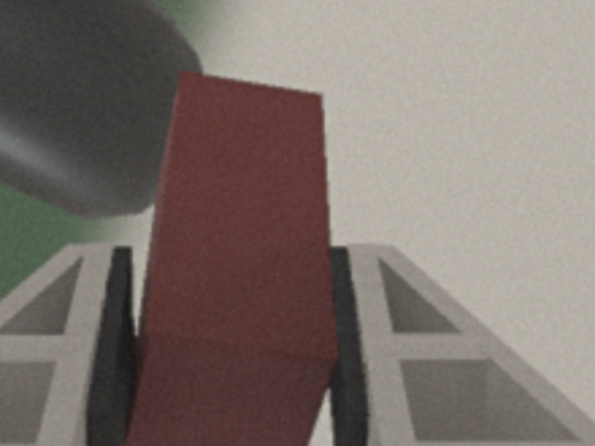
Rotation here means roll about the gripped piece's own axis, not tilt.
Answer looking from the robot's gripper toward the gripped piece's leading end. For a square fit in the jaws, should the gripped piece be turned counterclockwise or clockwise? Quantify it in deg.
Counterclockwise, 10°
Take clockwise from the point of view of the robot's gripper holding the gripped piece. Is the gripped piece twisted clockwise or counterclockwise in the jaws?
Clockwise
